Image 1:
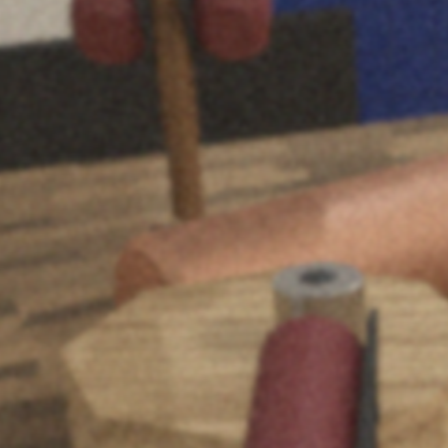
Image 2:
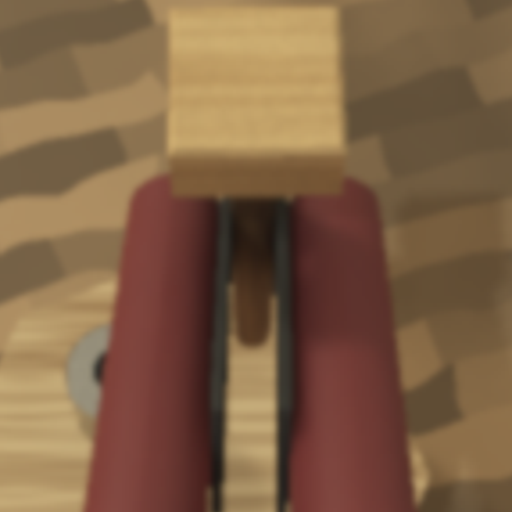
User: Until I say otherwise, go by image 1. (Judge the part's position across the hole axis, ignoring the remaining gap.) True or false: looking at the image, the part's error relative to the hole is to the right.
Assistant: False
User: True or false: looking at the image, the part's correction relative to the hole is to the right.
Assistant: True
